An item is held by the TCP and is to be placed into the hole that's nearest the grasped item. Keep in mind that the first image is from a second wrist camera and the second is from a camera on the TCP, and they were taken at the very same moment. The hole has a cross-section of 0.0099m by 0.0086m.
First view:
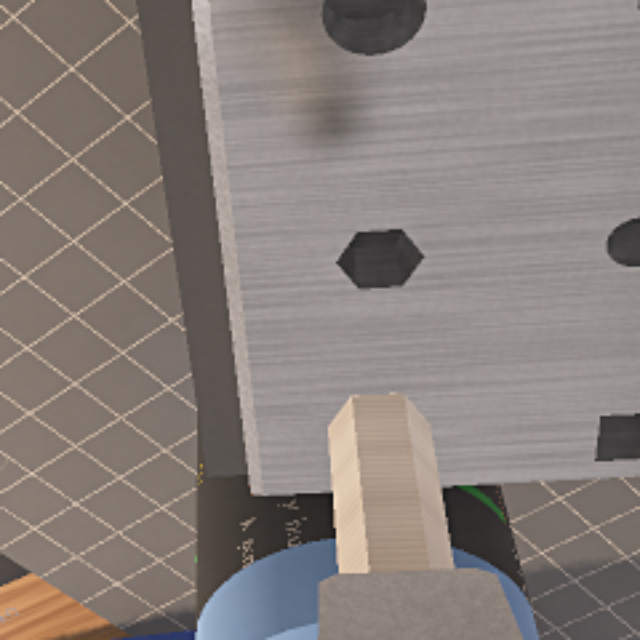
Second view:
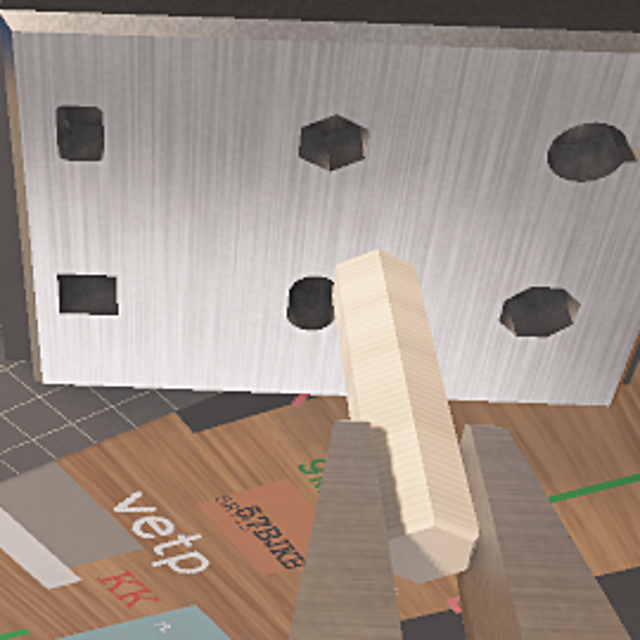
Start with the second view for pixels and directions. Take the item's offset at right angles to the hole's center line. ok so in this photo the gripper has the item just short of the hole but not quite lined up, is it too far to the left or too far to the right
too far to the right

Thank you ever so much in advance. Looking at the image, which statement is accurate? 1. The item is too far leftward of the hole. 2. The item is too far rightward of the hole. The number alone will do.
2

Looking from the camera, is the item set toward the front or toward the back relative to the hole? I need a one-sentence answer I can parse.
It is set toward the front.

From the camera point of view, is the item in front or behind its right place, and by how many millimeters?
In front, 3 mm

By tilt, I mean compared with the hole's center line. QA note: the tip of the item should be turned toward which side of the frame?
Right
